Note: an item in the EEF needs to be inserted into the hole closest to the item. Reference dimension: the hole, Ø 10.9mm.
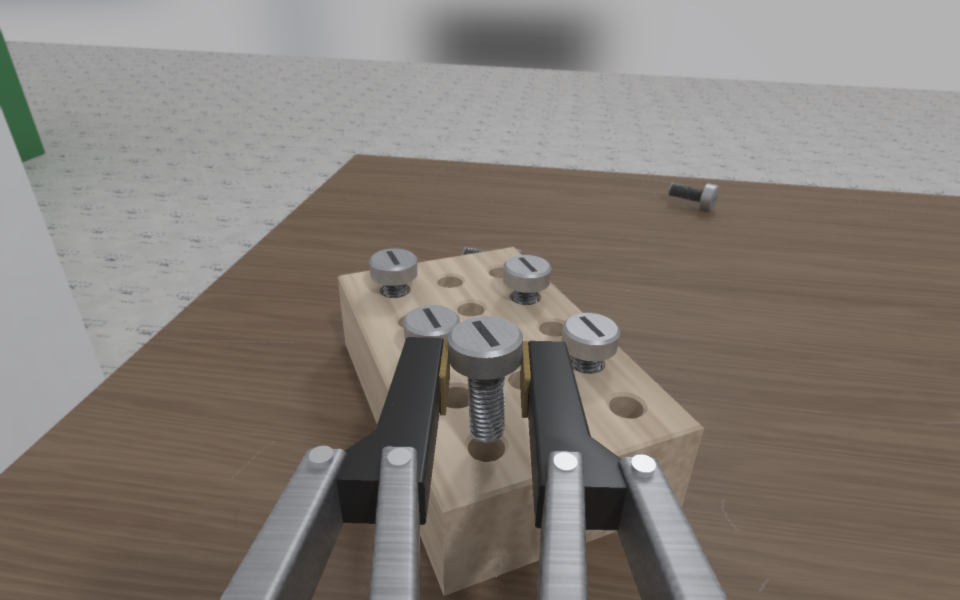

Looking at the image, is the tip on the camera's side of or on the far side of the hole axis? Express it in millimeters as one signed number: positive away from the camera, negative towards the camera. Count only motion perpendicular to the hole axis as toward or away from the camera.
-2

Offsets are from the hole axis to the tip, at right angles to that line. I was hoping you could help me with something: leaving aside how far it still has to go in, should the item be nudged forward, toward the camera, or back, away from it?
back

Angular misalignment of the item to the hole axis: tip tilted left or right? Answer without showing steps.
right

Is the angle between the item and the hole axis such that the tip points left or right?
right

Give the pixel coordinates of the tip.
[487, 431]

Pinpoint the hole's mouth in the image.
[486, 445]

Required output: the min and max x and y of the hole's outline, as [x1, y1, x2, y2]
[467, 432, 505, 459]

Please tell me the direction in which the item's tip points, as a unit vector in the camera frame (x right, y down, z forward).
[0.01, 0.87, 0.49]

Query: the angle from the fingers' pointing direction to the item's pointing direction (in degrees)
92°

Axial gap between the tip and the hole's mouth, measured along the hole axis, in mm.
7 mm

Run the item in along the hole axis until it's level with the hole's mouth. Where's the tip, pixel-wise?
[486, 449]

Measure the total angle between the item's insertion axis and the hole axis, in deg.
3°
